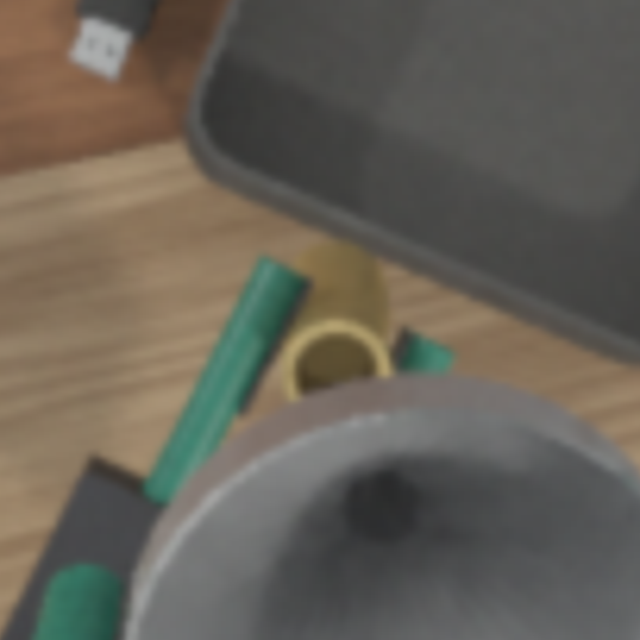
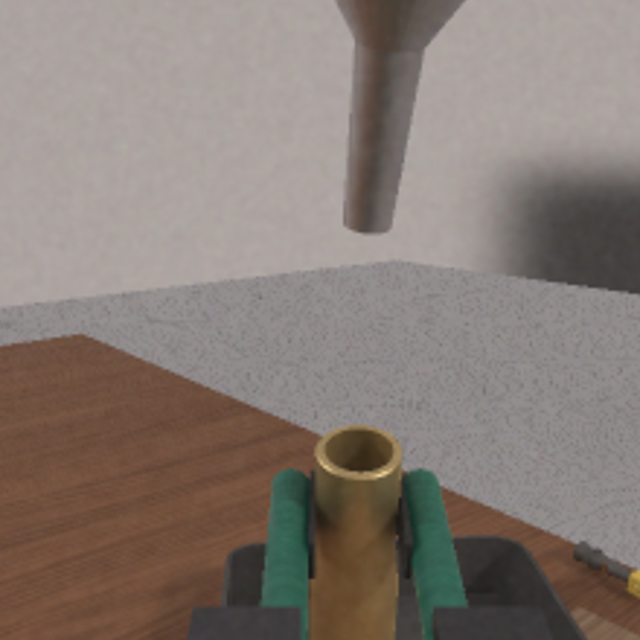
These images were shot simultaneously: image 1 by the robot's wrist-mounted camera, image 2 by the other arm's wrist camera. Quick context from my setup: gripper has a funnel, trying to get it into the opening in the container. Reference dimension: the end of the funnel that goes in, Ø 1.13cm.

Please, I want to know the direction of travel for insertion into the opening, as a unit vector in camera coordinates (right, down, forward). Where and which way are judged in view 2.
[0.00, 0.82, 0.58]
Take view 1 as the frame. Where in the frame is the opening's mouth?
(336, 374)
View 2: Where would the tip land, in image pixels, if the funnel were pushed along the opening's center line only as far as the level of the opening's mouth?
(359, 430)
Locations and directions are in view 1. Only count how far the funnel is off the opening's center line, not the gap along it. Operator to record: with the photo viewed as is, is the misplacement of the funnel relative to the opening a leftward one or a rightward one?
Rightward
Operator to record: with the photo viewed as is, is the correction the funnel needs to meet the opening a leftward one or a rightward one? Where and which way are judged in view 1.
Leftward
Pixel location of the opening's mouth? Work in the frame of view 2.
(359, 449)
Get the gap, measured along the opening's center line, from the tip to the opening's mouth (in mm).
47.5
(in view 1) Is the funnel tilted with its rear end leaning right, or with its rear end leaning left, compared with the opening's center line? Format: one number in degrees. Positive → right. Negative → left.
3
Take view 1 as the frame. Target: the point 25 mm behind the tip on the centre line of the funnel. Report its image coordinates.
(378, 489)
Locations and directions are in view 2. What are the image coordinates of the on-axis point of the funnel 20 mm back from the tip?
(381, 112)
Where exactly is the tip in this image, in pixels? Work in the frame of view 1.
(362, 421)
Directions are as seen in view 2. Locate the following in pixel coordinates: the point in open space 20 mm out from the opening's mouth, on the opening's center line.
(362, 370)
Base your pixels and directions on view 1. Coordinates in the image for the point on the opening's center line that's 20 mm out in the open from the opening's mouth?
(337, 407)
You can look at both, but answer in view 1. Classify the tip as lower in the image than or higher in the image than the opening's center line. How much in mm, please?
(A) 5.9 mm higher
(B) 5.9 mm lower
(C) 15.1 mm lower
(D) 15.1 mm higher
A
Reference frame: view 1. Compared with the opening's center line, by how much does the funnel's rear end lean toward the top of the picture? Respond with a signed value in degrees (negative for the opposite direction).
-4
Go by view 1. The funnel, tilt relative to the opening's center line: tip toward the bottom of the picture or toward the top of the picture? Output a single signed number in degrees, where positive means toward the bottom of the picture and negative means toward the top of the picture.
-4
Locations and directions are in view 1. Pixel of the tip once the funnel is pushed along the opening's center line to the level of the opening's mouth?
(357, 340)
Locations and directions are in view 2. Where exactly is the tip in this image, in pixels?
(367, 223)
